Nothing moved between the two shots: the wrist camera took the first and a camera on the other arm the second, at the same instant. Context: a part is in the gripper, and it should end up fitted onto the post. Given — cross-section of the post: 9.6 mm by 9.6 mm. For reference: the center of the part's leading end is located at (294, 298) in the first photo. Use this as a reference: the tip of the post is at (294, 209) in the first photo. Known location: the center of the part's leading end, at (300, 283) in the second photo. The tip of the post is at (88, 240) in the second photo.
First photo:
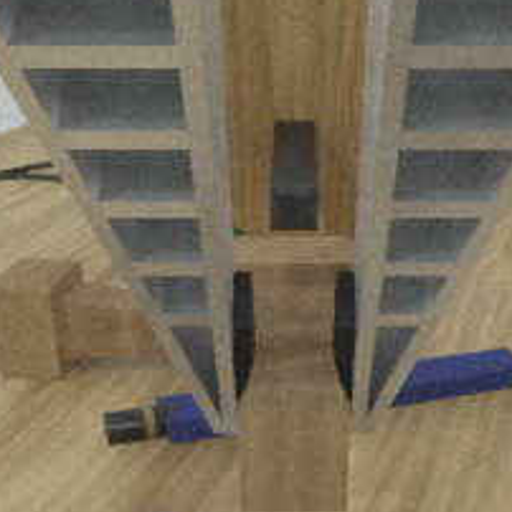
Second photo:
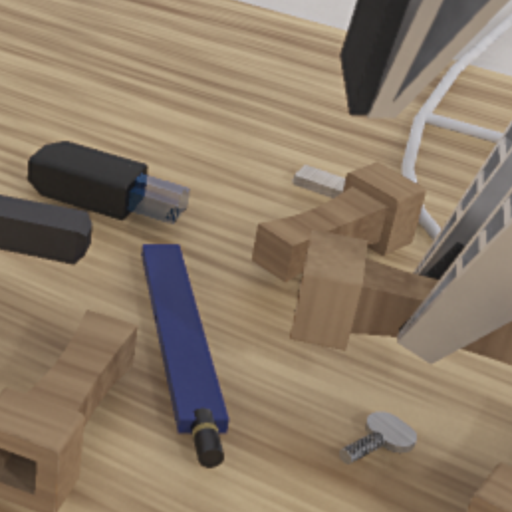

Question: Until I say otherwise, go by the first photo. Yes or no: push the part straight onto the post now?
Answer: Yes. It's lined up and straight, so push it straight on.
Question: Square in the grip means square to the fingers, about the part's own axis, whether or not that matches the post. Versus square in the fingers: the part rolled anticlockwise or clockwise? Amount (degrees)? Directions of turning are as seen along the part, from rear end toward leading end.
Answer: 0°
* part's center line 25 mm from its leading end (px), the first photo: (294, 363)
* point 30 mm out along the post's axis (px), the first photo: (294, 256)
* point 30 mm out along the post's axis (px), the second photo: (210, 265)
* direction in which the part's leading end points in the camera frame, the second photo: [-0.96, -0.20, 0.20]
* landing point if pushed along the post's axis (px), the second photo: (88, 240)
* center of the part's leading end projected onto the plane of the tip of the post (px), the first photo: (294, 209)
